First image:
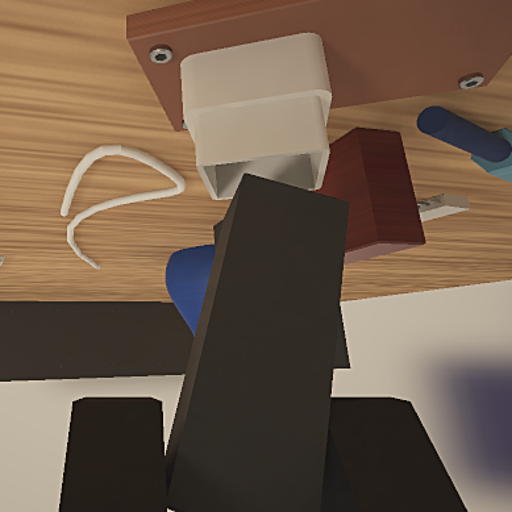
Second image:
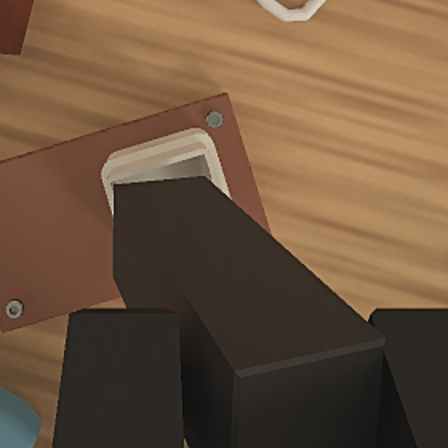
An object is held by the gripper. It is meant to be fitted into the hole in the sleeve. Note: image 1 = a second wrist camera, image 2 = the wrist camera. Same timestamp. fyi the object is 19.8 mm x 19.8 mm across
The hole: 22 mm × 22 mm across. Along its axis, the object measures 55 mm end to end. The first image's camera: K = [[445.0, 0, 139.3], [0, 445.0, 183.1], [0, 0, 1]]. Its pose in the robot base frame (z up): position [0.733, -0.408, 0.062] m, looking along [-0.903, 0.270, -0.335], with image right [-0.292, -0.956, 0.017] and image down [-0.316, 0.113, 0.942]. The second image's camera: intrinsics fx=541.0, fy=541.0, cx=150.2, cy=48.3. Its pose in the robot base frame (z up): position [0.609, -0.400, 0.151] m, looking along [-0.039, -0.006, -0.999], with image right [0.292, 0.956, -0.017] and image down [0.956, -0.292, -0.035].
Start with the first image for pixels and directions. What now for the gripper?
Tilt the object's rear end 15° right and 15° away from the camera, pivoting on its leading end. Turn it 17° counterclockwise, as seen from its rear end. Move the object 2.7 mm left and 1.0 mm towards the camera. Then slide it straight in.
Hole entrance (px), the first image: (262, 178)
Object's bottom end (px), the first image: (280, 208)
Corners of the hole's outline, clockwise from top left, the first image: (202, 166), (322, 151), (315, 188), (217, 198)
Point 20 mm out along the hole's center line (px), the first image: (274, 273)
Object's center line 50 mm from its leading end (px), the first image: (230, 486)
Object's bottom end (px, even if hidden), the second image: (158, 224)
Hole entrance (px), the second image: (171, 216)
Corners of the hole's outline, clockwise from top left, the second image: (109, 182), (204, 153), (234, 249), (138, 278)
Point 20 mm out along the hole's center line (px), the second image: (174, 245)
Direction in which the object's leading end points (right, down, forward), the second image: [-0.30, -0.14, 0.94]
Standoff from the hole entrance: 6.7 mm
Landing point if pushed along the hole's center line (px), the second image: (158, 215)
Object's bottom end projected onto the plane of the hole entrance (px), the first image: (276, 178)
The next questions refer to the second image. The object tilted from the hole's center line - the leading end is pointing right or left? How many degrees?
Left, 18°
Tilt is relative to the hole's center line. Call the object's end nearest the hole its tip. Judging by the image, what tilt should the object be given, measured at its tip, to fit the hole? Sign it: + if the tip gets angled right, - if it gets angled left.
18°
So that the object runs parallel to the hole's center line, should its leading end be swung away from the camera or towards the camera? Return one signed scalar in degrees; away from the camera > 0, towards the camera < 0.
11
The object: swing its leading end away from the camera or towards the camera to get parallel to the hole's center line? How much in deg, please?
Away, 11°
